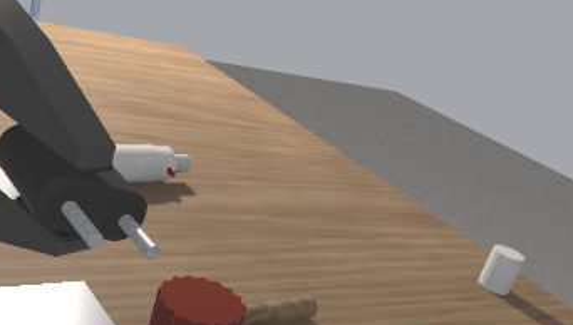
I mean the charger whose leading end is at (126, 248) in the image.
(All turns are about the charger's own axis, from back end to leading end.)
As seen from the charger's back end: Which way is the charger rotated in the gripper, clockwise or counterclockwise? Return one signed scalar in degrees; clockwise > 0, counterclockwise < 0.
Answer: -15
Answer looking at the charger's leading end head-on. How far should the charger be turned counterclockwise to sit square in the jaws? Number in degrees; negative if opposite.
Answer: 15
